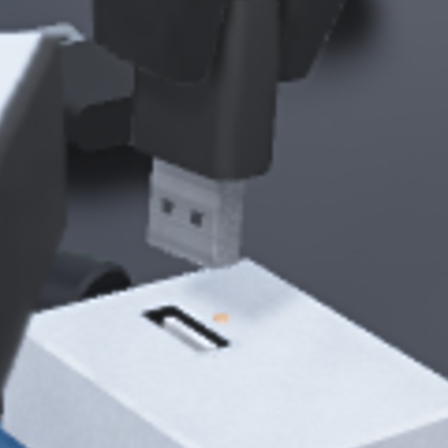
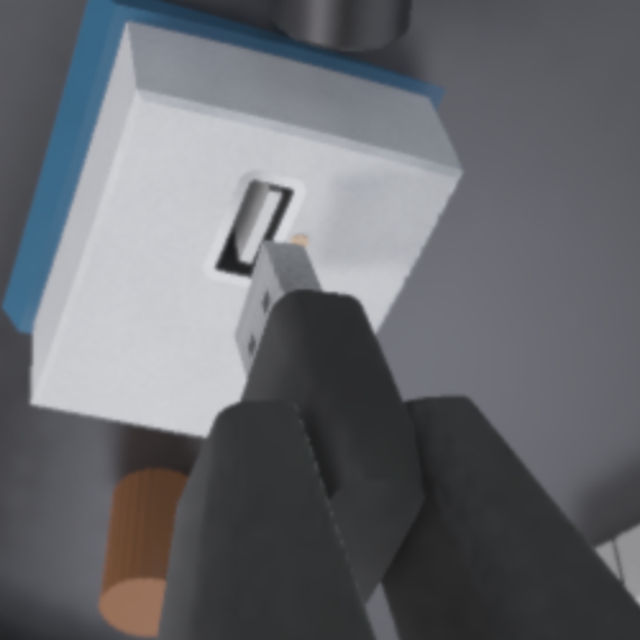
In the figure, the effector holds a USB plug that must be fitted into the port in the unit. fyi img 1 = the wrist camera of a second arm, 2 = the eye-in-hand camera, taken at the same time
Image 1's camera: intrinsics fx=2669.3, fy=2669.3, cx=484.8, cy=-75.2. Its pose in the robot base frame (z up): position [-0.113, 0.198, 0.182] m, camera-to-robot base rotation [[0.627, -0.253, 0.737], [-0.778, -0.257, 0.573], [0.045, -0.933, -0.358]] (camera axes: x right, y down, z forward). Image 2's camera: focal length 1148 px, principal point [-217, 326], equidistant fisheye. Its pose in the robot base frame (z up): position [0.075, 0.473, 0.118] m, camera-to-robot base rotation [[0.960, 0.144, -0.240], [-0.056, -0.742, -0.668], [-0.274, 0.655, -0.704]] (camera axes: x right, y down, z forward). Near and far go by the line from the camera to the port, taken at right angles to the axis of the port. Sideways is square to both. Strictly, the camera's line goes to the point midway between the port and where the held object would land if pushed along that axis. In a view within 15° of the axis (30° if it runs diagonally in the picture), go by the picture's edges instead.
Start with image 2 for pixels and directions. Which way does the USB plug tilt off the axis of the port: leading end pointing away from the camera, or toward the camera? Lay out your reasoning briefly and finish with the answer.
If it were straight, the USB plug would be seen about 42° from end-on
It's seen about 39° from end-on
Its tail end leans 42 - 39 = 3° toward the camera, so its leading end points away from the camera
Answer: Away
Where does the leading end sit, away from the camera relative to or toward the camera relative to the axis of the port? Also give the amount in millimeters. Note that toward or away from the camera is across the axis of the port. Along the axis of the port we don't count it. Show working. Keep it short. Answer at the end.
Image 2: leading end at [268, 290], port at [253, 230]
Image 1: leading end at [192, 254], port at [185, 328]
Let g be the gap along the axis, d the offset away from image 2's camera, and s the offset to the right in image 2
s ≈ 0.2 mm
In image 2 it looks 6.1 mm out along the axis: 0.63 g + 0.78 d = 6.1
In image 1 it looks 9.0 mm out along the axis: 0.9 g - 0.16 d + 0.41 s = 9.0
Solving: g = 9.9 mm, d = -0.2 mm
Answer: Toward, 0.2 mm
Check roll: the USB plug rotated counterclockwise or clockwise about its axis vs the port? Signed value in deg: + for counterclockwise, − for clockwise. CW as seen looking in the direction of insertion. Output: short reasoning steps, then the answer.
Across its leading end, its midline runs from [247, 288] to [288, 292]
Matched to the port, that would run from [248, 286] to [288, 294]
So it's rolled about 5° counterclockwise
Answer: 5
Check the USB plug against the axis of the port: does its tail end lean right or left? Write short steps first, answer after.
Leading end at [268, 290]
30 mm back along its center line: [339, 513]
If it were straight, that would be at [308, 532]
The difference has a component of 32.8 px right
At about 12.0 px/mm, that's 32.8 / 12.0 = 2.7 mm
Its tail end leans asin(2.7 / 30) = 5° that way, so its leading end points left
Answer: Right
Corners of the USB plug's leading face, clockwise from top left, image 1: [145, 243], [173, 237], [239, 264], [212, 271]
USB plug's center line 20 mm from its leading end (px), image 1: [204, 96]
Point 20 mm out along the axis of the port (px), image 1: [199, 179]
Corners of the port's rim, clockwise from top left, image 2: [250, 178], [296, 188], [255, 279], [212, 270]
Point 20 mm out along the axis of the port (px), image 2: [279, 362]
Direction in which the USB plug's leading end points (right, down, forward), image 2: [0.12, -0.62, 0.78]
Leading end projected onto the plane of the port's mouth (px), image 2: [255, 229]
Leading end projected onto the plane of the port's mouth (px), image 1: [185, 327]
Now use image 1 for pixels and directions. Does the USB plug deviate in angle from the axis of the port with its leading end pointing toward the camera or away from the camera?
Toward
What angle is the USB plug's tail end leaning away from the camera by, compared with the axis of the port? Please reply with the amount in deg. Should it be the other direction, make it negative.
6
